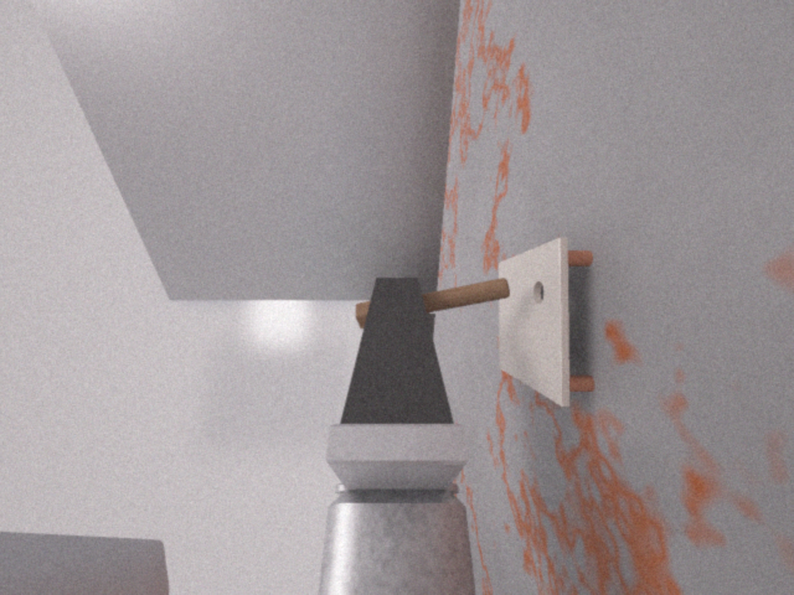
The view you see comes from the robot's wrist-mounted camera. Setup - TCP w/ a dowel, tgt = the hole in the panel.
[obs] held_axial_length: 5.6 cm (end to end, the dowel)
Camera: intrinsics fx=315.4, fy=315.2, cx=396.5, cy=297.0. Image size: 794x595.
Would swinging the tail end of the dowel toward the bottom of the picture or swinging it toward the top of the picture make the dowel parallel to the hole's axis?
Up
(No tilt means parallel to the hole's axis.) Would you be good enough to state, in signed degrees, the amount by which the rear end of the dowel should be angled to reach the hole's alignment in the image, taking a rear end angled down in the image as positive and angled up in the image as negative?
-11.5°
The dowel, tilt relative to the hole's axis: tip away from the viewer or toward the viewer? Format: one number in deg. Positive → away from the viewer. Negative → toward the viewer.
-14.2
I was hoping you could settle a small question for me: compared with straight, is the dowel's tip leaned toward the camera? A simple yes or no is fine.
Yes
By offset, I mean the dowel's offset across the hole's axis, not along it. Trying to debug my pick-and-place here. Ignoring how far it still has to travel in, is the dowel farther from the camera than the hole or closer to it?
Farther
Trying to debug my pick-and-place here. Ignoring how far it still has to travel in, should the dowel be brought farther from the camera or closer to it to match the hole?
Closer
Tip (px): [508, 287]
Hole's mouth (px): [538, 292]
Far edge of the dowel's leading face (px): [507, 287]
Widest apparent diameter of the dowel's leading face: 16 px
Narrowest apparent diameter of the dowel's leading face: 2 px
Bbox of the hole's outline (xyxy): [533, 281, 543, 304]
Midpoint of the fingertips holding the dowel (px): [396, 300]
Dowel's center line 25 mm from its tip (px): [438, 301]
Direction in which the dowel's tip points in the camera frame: [0.95, -0.19, -0.25]
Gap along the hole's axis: 0.95 cm
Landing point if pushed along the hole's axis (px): [535, 287]
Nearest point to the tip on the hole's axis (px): [510, 292]
